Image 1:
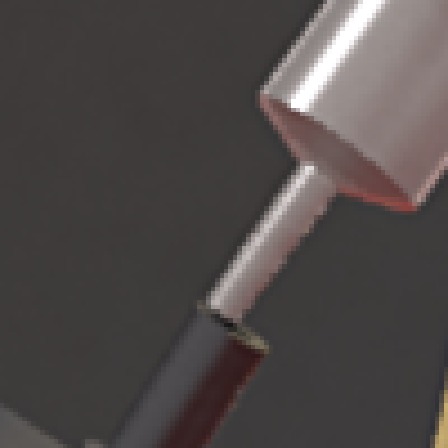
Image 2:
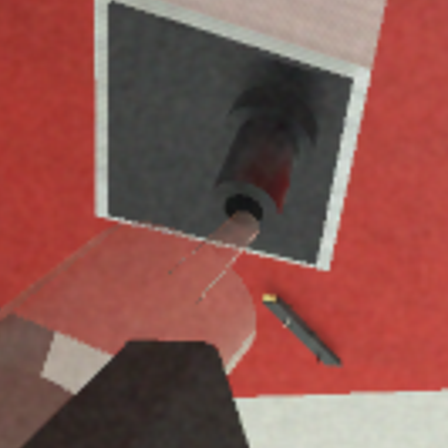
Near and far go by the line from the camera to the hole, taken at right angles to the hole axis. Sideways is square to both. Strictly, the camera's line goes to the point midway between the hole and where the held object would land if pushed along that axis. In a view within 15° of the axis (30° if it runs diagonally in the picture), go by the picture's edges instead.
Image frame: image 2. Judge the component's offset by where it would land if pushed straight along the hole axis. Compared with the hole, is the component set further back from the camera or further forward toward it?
Further back

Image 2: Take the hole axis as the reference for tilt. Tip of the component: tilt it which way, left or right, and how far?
13° to the left

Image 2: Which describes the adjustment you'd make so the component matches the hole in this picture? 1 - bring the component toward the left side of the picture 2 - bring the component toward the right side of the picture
1

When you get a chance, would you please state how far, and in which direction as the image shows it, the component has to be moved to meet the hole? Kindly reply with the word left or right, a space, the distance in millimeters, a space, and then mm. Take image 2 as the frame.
left 0.9 mm
